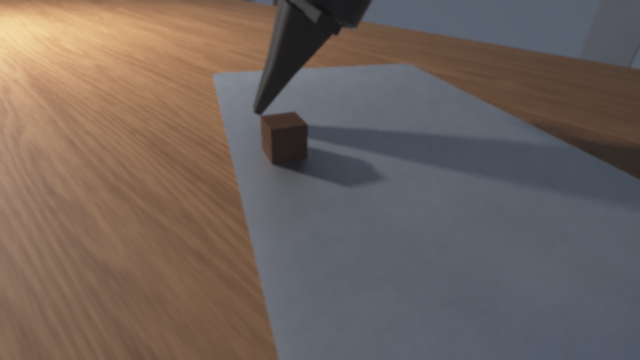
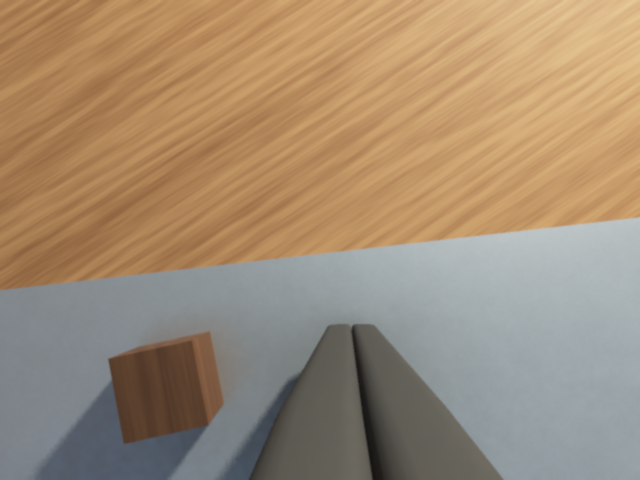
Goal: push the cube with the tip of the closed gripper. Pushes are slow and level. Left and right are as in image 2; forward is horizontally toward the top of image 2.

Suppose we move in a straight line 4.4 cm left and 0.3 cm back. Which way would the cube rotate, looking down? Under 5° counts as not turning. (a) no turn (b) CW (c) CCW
c

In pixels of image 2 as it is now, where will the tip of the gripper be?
(194, 340)

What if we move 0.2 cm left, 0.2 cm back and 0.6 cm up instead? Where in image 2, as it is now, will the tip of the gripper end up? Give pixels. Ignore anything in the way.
(345, 338)

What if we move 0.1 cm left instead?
(347, 330)
